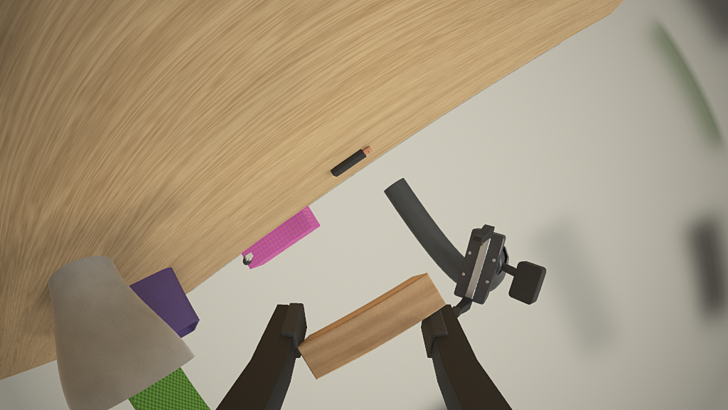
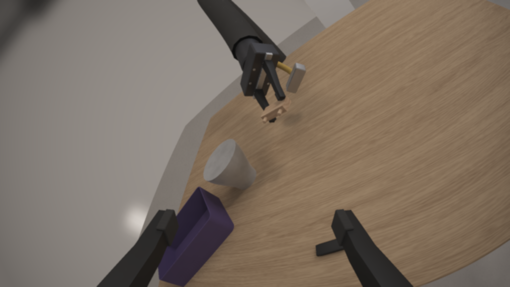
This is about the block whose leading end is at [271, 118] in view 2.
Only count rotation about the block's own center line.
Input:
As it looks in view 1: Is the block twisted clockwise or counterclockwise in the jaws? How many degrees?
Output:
30° counterclockwise
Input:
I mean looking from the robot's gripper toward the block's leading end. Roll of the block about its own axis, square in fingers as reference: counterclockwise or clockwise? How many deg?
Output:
30° counterclockwise
